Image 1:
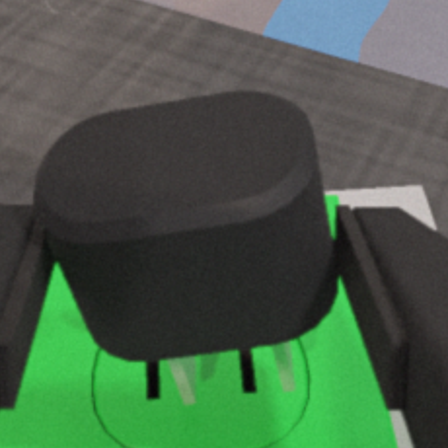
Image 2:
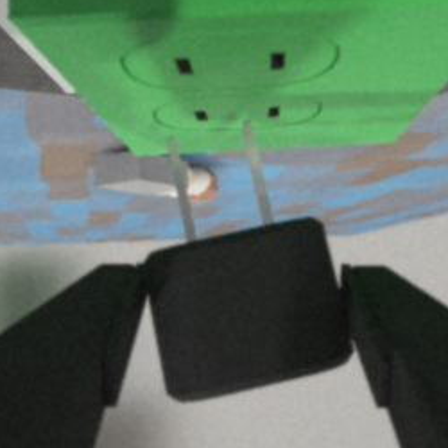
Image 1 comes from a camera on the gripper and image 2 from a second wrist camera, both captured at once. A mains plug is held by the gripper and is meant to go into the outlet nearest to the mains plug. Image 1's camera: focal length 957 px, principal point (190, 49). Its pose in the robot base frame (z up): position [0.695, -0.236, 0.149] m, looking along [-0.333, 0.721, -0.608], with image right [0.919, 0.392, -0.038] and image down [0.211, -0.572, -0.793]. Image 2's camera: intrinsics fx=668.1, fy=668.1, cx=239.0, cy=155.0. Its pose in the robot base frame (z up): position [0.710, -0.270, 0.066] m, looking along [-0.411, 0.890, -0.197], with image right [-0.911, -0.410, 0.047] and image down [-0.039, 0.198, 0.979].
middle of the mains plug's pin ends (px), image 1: (239, 377)
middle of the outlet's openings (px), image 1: (200, 374)
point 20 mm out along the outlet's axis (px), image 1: (194, 277)
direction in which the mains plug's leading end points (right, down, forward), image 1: [0.21, 0.78, 0.60]
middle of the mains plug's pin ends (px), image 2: (208, 132)
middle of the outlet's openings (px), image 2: (237, 114)
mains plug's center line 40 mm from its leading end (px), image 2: (261, 375)
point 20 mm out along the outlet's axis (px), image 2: (243, 229)
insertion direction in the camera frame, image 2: [-0.05, -0.98, 0.20]
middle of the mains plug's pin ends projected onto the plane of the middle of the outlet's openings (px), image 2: (207, 110)
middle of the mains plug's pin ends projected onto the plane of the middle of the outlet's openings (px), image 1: (239, 394)
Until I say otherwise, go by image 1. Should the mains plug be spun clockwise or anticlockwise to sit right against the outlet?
anticlockwise
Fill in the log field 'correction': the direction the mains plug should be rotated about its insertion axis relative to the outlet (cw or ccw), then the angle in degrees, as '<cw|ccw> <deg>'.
ccw 3
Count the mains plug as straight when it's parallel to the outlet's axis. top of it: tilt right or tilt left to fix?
right
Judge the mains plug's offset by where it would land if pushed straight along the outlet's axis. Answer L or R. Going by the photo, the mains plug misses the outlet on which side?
R
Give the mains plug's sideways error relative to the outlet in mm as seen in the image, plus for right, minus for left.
+5 mm
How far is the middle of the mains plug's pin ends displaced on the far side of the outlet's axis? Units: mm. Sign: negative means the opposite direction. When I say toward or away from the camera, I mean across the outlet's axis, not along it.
-3
